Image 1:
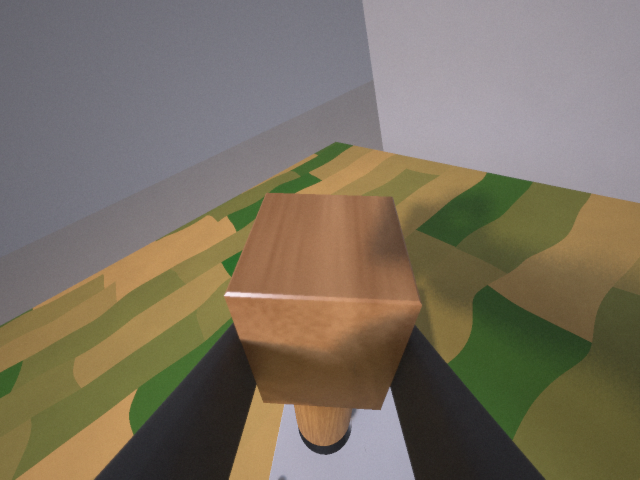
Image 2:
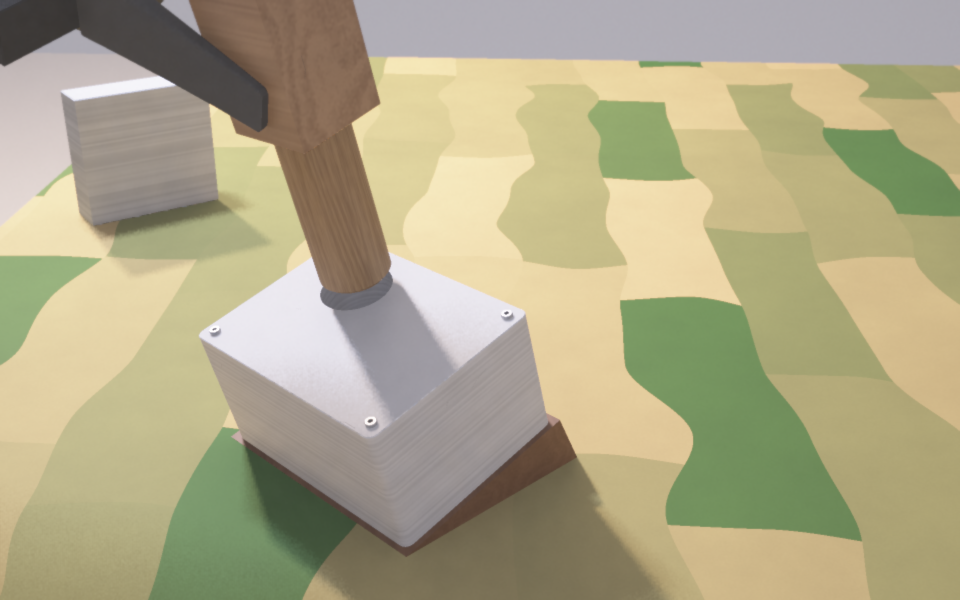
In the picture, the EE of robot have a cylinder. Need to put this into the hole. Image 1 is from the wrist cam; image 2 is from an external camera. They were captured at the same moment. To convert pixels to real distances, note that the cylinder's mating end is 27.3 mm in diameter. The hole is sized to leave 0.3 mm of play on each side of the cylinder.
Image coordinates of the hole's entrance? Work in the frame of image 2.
[356, 287]
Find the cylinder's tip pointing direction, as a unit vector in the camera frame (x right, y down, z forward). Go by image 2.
[0.19, 0.79, 0.58]
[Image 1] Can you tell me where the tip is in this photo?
[323, 413]
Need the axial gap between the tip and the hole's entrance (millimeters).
5.7
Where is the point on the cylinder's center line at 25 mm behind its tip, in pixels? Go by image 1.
[323, 394]
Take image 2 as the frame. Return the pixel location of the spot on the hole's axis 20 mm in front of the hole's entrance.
[342, 243]
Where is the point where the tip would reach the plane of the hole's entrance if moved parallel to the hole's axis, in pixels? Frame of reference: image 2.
[360, 286]
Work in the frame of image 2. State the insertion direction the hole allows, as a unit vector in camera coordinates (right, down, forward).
[0.19, 0.79, 0.58]
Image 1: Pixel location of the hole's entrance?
[324, 420]
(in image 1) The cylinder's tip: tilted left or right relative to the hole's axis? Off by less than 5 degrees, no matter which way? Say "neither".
neither
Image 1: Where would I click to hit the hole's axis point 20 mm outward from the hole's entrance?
[325, 406]
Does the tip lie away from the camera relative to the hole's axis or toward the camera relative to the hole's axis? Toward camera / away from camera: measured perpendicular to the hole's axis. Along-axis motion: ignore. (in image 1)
away
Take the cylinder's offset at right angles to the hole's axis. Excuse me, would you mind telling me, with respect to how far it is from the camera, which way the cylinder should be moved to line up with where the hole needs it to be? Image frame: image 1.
Nearer the camera
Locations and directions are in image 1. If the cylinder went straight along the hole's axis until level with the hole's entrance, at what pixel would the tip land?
[323, 417]
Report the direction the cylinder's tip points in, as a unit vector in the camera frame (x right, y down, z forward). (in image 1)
[0.00, 0.77, 0.64]
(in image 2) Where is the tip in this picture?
[356, 274]
